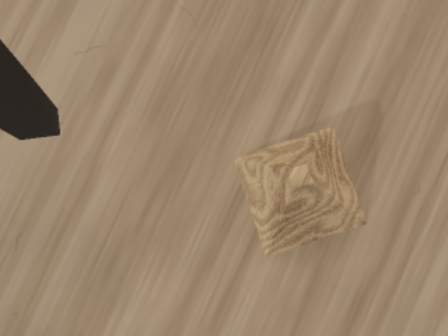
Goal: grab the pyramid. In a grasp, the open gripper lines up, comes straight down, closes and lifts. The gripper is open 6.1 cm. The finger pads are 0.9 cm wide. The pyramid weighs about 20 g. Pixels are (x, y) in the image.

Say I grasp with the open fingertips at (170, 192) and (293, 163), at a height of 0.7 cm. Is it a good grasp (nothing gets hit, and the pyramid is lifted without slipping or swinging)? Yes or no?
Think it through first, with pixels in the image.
Way in: a finger hits the pyramid at (304, 158).
Answer: No
